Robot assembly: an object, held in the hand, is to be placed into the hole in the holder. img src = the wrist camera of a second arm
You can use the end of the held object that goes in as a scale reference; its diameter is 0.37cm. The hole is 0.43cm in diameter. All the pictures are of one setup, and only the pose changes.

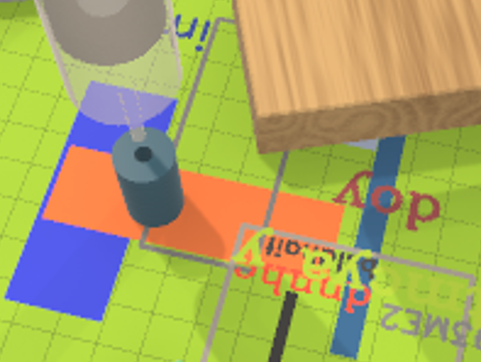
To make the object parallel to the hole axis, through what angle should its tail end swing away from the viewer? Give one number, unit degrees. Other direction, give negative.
0.0
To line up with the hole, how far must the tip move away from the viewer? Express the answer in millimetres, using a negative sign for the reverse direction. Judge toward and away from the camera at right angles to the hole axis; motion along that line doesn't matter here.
-1.8
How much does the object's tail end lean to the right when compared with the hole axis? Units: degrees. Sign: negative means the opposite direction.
0.0

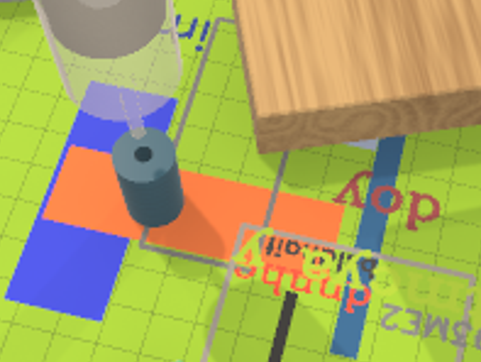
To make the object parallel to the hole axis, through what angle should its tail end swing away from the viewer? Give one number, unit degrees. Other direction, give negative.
0.0
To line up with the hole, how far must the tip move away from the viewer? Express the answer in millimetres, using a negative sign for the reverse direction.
0.0
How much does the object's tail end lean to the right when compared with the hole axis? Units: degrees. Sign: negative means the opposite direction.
0.0

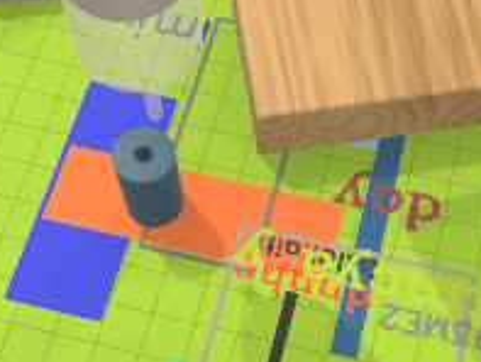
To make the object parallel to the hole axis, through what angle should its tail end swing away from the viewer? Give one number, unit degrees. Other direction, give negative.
-2.6
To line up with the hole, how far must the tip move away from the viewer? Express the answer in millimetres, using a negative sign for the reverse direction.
1.2

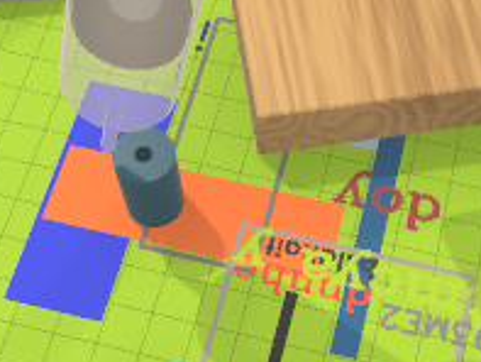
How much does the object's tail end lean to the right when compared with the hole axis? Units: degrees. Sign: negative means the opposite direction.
15.8

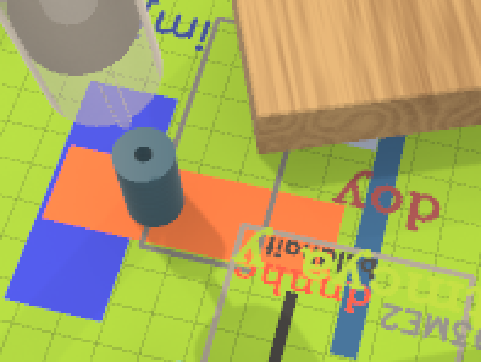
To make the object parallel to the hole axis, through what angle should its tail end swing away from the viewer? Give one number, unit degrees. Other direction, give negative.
6.8
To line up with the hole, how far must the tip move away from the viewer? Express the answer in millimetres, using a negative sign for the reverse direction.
-1.0
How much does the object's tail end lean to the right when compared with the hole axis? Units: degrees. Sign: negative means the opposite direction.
-4.2

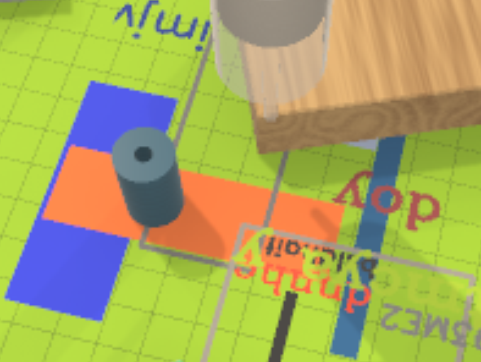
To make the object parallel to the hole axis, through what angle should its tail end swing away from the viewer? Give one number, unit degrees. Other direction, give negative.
1.1
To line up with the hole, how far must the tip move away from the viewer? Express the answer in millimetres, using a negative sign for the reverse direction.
-6.5
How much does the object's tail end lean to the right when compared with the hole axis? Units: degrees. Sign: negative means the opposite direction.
0.0

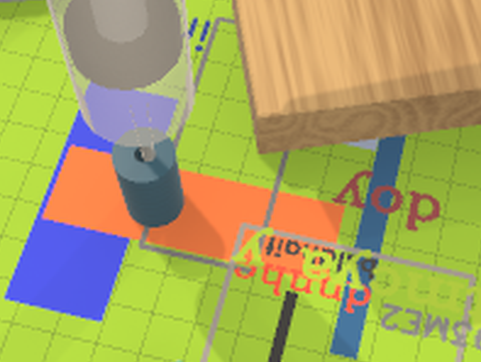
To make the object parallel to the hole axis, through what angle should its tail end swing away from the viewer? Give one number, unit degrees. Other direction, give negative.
-0.1
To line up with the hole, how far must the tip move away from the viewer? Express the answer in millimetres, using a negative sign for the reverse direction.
0.9
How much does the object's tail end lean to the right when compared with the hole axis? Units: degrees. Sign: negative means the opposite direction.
1.3
